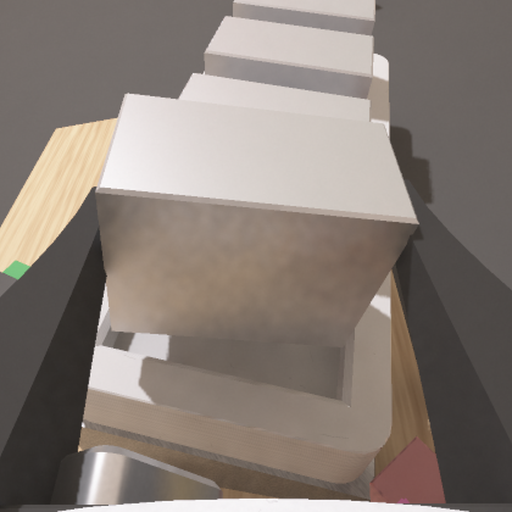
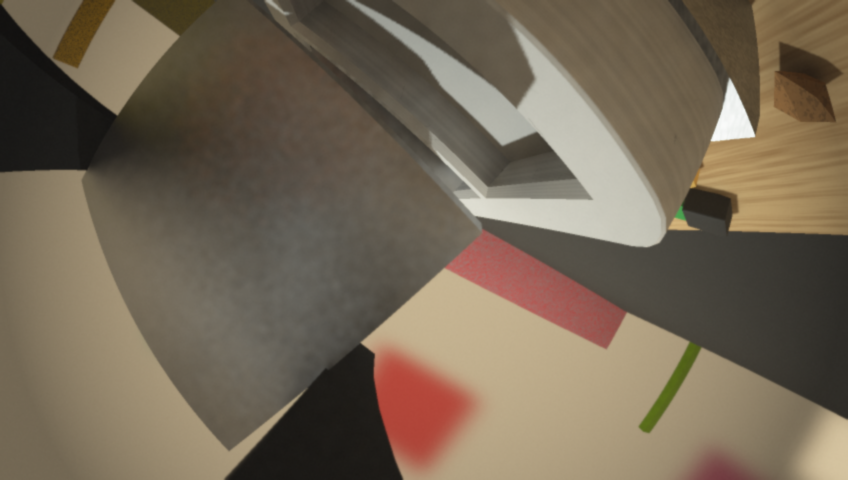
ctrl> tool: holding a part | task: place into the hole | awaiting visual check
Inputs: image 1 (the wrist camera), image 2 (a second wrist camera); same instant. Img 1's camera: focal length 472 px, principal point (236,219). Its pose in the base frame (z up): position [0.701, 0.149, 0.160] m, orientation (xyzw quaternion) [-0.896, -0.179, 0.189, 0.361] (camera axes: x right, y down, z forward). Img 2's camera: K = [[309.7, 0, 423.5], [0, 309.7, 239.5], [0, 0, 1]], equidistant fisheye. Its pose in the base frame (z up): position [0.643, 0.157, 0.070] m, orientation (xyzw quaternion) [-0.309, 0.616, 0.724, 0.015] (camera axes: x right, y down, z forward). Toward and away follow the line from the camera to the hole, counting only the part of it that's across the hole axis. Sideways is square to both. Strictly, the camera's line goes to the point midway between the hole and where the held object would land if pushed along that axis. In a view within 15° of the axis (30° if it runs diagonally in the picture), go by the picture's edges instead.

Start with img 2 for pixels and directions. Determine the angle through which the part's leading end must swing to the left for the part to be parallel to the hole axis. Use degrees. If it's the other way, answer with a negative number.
5
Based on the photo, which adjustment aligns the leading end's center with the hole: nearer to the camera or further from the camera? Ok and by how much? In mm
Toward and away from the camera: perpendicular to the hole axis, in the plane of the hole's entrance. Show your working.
Img 2: leading end at (348,107), hole at (384,66)
Img 1: leading end at (230,289), hole at (233,308)
Let g be the gap along the axis, d the offset away from img 2's camera, and s the offset to the right in img 2
s ≈ 0.9 mm
In img 2 it looks 9.4 mm out along the axis: 0.95 g + 0.31 d = 9.4
In img 1 it looks 5.0 mm out along the axis: 0.54 g + 0.75 d + 0.37 s = 5.0
Solving: g = 10.3 mm, d = -1.2 mm
Answer: 1.2 mm further
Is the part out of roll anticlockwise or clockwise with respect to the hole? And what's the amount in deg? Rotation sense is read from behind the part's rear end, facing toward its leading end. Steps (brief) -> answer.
Across its leading end, its midline runs from (270,32) to (465,230)
Matched to the hole, that would run from (259,17) to (458,229)
So it's rolled about 12° anticlockwise
Answer: 12 degrees anticlockwise
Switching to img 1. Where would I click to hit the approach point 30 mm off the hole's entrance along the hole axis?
(238,241)
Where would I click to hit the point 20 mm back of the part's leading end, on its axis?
(240,243)
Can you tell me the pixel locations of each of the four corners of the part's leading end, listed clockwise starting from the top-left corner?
(133,239), (325,256), (338,346), (115,330)
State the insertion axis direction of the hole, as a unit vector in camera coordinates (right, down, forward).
[-0.04, 0.69, 0.72]
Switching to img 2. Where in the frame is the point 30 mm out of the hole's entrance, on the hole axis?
(268,189)
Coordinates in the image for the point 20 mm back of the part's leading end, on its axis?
(264,187)
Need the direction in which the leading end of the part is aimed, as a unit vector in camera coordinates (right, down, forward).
[0.74, -0.68, 0.01]
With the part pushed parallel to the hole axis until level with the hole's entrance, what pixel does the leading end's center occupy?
(389,68)
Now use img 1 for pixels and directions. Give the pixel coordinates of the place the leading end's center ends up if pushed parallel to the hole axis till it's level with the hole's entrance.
(229,310)
